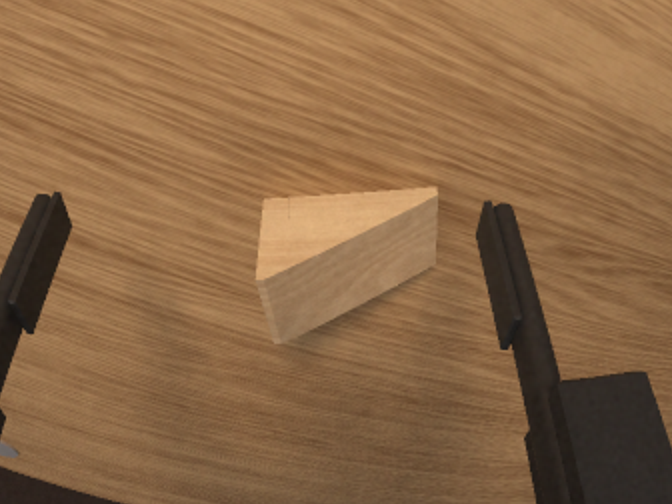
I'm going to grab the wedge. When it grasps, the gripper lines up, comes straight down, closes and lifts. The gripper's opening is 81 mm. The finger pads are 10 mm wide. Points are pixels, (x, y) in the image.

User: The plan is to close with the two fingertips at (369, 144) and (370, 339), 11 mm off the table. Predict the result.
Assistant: It's held firmly, and lifts cleanly.
